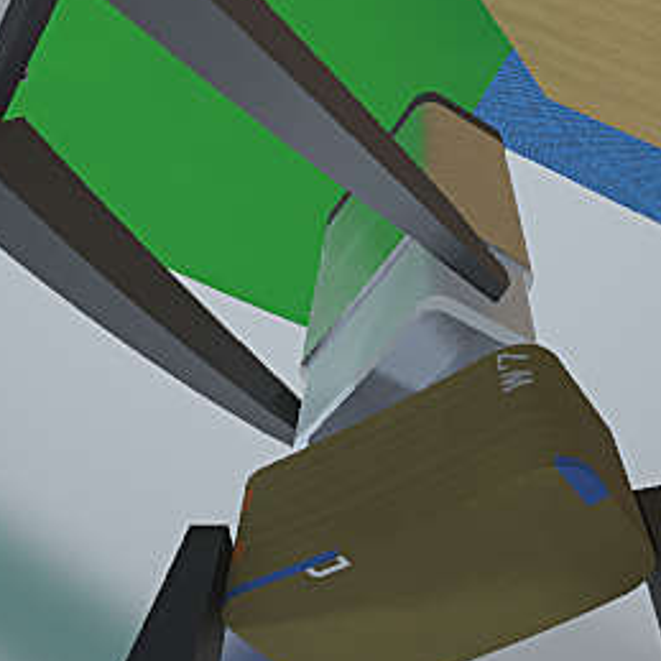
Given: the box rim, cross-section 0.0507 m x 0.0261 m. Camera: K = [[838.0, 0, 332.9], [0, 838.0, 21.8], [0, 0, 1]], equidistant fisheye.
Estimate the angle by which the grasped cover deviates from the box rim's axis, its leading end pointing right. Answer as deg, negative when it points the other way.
-3

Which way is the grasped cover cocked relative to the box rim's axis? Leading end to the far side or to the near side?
far side

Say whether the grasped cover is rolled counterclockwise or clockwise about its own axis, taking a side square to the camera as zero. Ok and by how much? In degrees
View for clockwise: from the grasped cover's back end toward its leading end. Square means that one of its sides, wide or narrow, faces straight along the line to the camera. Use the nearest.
29 degrees counterclockwise

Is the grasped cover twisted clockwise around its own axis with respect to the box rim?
yes

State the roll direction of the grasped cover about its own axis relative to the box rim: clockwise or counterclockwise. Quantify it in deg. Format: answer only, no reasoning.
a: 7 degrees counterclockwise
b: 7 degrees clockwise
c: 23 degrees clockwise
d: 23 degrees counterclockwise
c

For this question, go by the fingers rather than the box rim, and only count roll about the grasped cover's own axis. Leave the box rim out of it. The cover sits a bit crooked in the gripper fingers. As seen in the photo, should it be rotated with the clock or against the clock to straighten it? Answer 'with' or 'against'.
with

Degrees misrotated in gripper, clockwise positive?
-29°

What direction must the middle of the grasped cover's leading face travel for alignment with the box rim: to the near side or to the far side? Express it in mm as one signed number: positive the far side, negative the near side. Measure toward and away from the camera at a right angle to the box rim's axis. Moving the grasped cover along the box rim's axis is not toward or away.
8

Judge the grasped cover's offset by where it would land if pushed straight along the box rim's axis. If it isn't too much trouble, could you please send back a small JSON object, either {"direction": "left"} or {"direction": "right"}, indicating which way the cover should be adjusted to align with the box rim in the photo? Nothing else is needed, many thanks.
{"direction": "left"}
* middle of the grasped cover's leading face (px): x=428, y=474
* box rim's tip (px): x=411, y=406
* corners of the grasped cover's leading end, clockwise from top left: x=227, y=481, x=535, y=325, x=626, y=451, x=340, y=584
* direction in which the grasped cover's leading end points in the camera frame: [0.04, -0.22, 0.97]
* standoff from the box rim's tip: 26 mm
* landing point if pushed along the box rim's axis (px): x=428, y=374
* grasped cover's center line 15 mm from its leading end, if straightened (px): x=428, y=544
